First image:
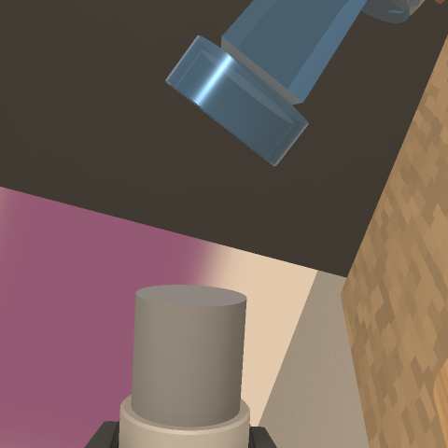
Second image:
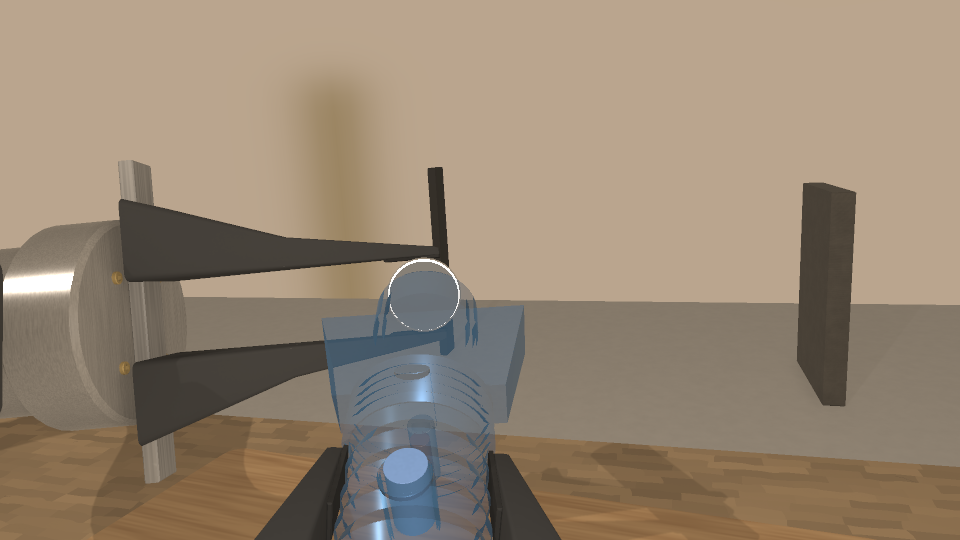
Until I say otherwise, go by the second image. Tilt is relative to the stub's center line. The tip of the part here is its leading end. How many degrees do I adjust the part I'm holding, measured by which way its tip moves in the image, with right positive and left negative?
-2°
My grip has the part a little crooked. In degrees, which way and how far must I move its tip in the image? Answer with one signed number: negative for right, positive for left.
2°
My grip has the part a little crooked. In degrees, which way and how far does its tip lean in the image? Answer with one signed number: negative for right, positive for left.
-2°
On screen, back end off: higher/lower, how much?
Lower, 34°
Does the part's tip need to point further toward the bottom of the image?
Yes
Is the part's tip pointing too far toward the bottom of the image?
No
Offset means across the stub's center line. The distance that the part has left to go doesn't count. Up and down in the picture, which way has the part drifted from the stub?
Down
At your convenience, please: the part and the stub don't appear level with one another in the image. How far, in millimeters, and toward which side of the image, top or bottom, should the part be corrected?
Toward the top, 4.1 mm
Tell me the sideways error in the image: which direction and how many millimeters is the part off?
Right, 1.0 mm
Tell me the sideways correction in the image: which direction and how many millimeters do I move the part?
Left, 1.0 mm
